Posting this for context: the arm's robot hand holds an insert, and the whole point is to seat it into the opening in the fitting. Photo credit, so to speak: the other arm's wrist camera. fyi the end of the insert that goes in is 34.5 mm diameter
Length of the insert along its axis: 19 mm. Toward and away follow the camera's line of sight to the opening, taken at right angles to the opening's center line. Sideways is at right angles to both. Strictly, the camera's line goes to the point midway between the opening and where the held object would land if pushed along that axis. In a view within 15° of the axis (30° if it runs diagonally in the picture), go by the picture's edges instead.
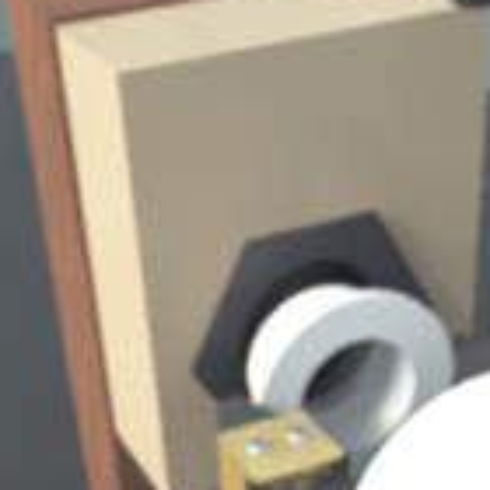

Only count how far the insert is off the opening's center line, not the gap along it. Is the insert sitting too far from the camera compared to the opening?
No

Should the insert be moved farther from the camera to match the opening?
Yes
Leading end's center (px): x=320, y=358
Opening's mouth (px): x=317, y=339
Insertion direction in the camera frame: [-0.42, -0.54, 0.73]
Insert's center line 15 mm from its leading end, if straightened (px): x=352, y=388
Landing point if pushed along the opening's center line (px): x=303, y=342
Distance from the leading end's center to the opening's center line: 4 mm
